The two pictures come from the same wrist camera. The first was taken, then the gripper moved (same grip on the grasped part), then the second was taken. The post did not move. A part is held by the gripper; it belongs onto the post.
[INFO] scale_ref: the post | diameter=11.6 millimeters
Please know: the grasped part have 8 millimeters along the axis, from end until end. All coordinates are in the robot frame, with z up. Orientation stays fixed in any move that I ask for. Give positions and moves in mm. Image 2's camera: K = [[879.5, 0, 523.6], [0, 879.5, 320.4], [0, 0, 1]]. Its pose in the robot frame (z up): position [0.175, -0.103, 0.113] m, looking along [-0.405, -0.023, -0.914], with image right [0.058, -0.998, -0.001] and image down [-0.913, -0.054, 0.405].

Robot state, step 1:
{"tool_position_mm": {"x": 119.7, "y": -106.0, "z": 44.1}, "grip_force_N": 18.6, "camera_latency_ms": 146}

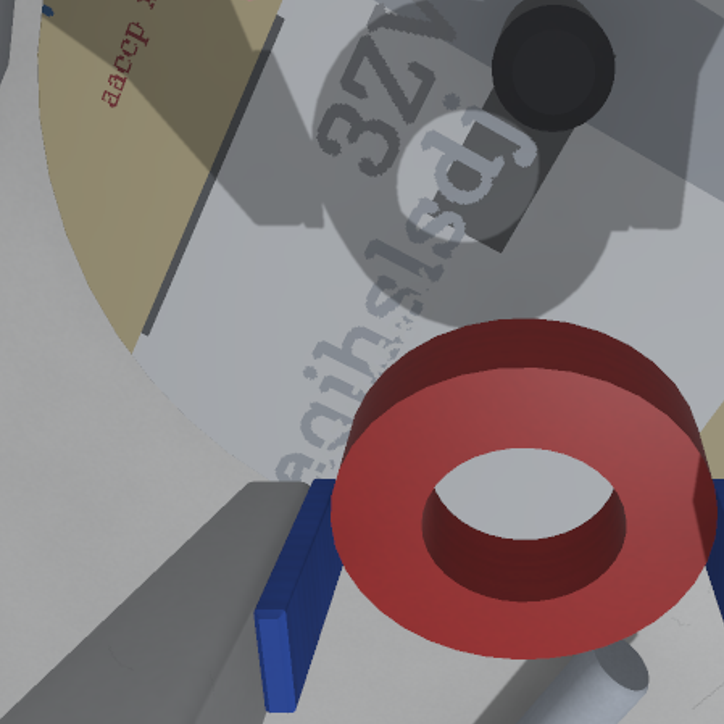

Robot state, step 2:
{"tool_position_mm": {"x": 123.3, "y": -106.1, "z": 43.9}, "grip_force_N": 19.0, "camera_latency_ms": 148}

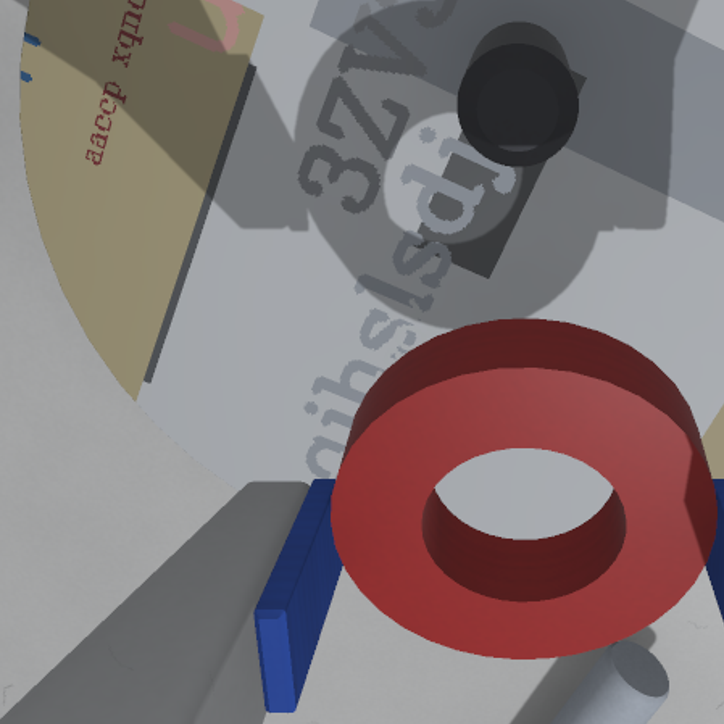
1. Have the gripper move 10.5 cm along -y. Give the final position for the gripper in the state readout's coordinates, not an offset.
{"x": 123.3, "y": -211.1, "z": 43.9}
